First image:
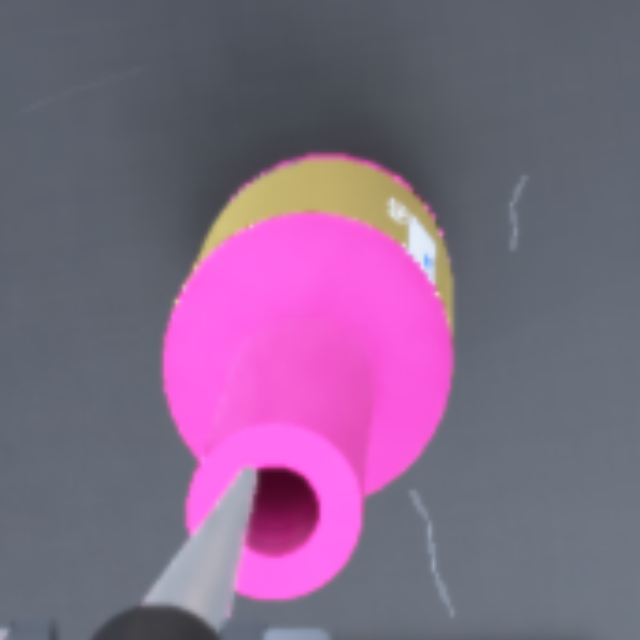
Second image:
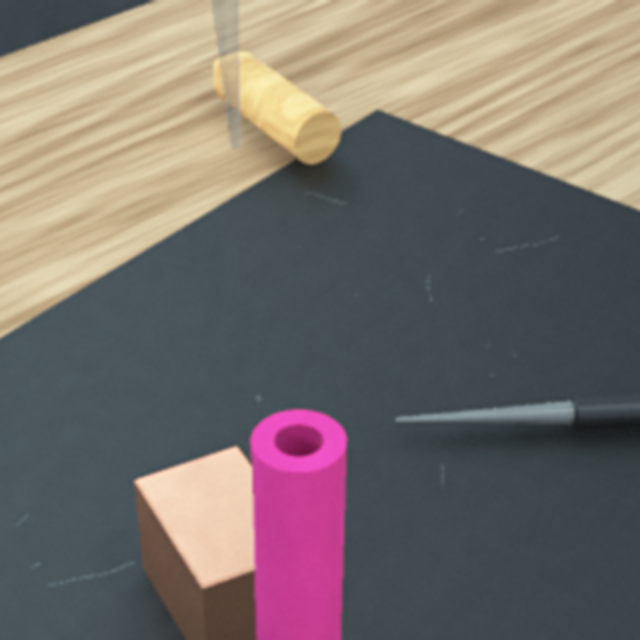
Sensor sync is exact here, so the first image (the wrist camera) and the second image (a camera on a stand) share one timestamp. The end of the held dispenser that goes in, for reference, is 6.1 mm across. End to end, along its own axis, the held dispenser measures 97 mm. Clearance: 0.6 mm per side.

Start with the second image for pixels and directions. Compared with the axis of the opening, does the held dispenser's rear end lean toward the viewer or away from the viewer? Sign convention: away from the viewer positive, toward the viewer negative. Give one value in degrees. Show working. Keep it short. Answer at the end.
If it were straight, the held dispenser would be seen about 61° from end-on
It's seen about 60° from end-on
Its rear end leans 61 - 60 = 1° toward the viewer, so its leading end points away from the viewer
=> -1

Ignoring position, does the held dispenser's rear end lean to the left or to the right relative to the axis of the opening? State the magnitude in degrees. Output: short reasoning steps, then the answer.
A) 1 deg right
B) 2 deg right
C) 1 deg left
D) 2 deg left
Leading end at [235, 146]
20 mm back along its center line: [225, 2]
If it were straight, that would be at [230, 0]
The difference has a component of 5.0 px to the left
At about 8.17 px/mm, that's 5.0 / 8.17 = 0.6 mm
Its rear end leans asin(0.6 / 20) = 2° that way, so its leading end points to the right
=> D

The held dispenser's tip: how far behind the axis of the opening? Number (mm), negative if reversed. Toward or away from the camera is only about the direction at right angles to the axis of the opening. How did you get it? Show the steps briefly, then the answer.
The second image: leading end at [235, 146], opening at [298, 440]
The first image: leading end at [248, 474], opening at [274, 511]
Let g be the gap along the axis, d the offset away from the second image's camera, and s the offset to the right in the second image
s ≈ -8.1 mm
In the second image it looks 38.7 mm out along the axis: 0.76 g + 0.65 d + 0.02 s = 38.7
In the first image it looks -1.9 mm out along the axis: 0.24 g - 0.85 d + 0.47 s = -1.9
Solving: g = 42.7 mm, d = 9.8 mm
=> +9.8
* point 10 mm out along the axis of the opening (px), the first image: [267, 543]
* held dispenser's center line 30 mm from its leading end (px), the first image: [194, 596]
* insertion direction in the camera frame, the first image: [-0.04, 0.02, 1.00]
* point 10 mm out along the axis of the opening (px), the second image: [298, 386]
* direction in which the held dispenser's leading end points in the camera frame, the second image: [0.06, 0.73, 0.68]
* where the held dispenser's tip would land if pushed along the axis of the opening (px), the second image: [243, 398]
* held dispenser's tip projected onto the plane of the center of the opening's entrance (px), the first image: [282, 349]
